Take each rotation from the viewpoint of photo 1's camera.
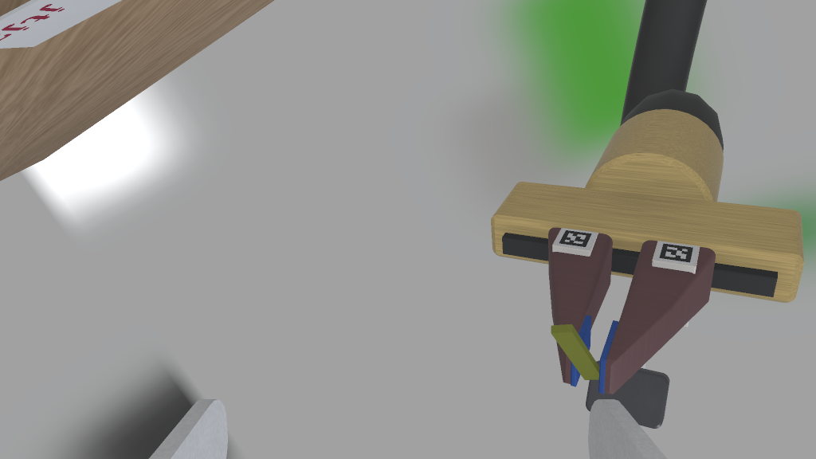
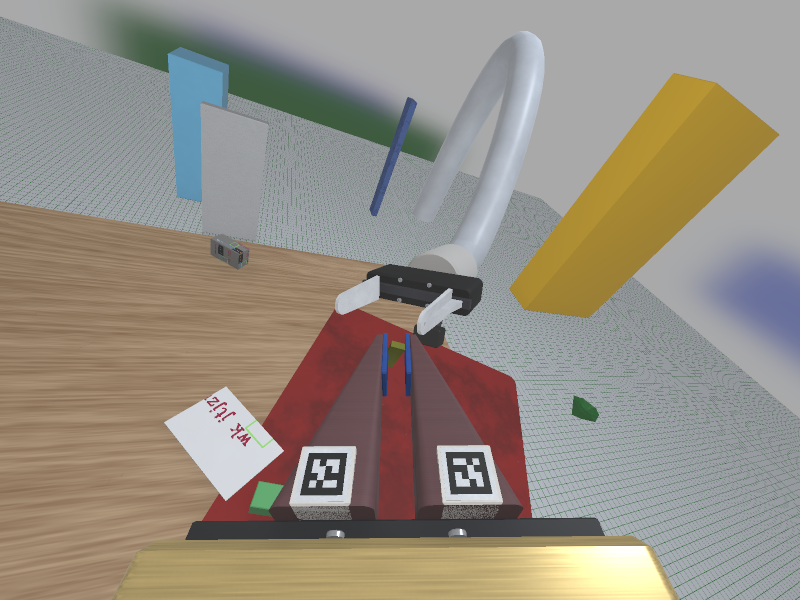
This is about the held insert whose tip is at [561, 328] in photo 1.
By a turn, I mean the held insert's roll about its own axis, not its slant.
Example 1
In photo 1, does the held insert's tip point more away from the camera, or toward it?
Toward
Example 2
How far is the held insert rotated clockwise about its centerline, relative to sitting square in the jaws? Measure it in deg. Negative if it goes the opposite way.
-13
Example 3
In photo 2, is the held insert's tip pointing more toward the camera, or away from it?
Away
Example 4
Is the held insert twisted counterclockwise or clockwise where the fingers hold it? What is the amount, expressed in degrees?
Counterclockwise, 13 deg
